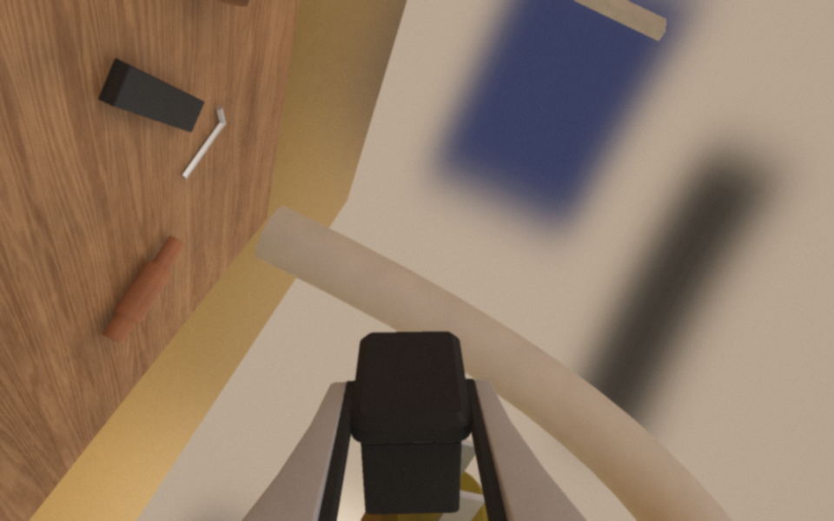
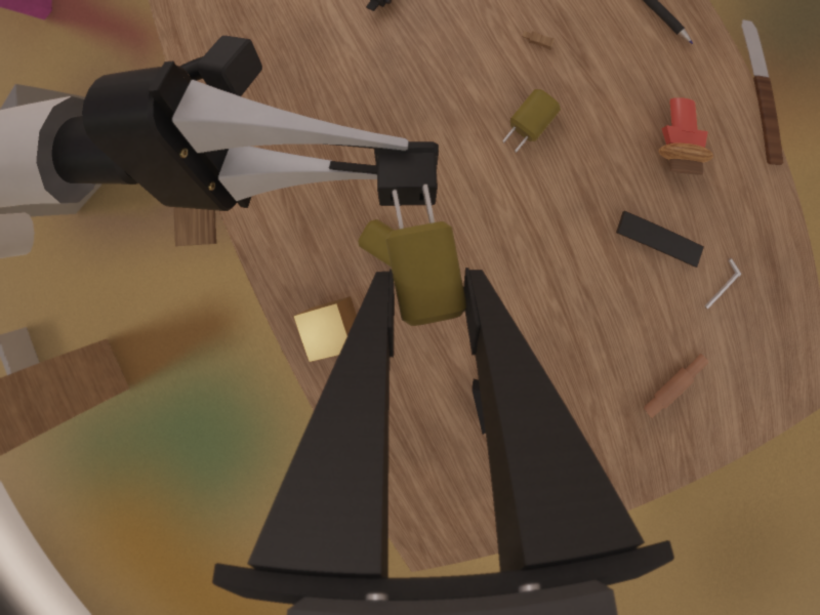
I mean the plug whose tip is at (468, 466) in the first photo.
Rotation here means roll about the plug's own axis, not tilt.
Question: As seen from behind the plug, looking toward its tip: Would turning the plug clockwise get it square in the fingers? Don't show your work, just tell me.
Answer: No
